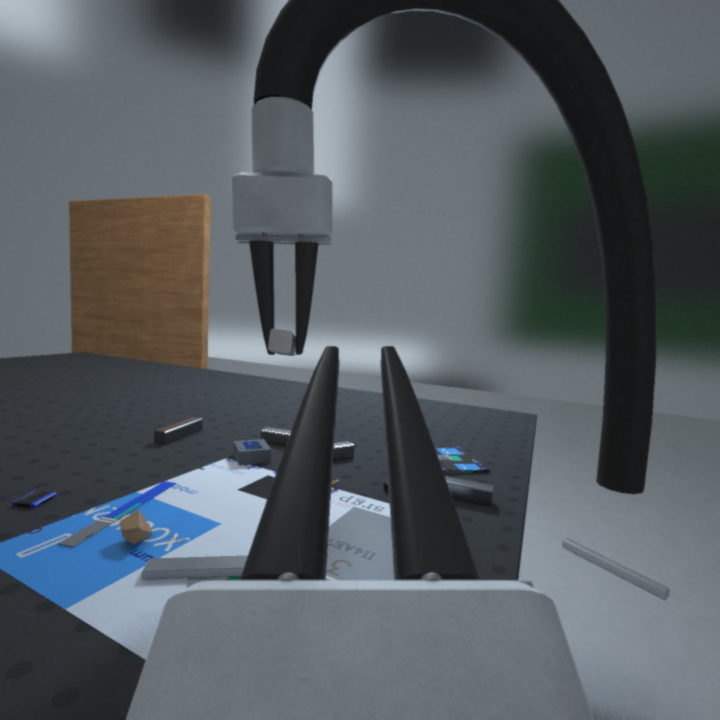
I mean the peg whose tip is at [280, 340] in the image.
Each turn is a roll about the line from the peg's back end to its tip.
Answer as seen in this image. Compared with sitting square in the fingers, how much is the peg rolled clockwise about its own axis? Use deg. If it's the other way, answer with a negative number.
+7
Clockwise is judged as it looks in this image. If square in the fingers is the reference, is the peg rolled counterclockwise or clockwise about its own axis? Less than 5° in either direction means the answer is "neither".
clockwise
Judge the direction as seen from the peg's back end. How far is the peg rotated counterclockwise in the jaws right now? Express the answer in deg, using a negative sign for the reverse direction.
+7
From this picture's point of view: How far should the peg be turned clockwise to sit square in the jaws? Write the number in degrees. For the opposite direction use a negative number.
-7
